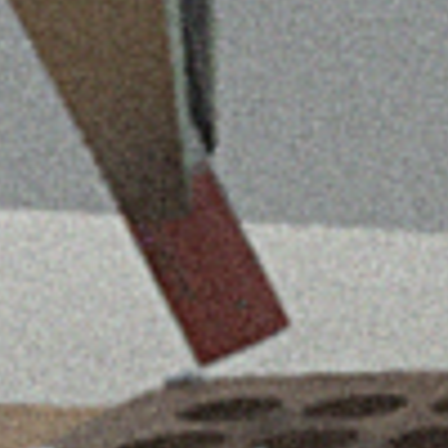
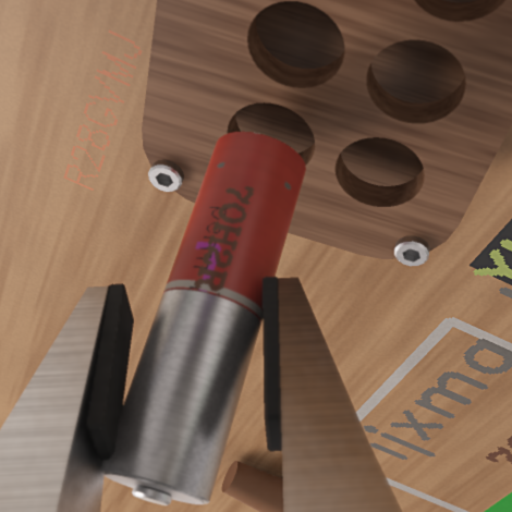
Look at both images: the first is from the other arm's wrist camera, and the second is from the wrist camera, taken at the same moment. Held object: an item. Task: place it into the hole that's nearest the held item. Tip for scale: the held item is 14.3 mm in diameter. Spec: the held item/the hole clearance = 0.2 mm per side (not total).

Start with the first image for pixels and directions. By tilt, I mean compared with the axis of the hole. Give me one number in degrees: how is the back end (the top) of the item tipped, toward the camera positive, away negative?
-9°
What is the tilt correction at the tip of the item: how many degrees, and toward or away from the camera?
9° away from the camera
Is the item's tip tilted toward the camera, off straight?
Yes.
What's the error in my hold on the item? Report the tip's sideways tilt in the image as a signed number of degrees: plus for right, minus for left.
19°
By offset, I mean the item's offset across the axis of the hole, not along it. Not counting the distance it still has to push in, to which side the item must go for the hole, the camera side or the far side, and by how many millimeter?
To the far side, 1.3 mm.
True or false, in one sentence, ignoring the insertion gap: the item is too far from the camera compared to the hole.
False, it is not too far from the camera.
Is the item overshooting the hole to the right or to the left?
right
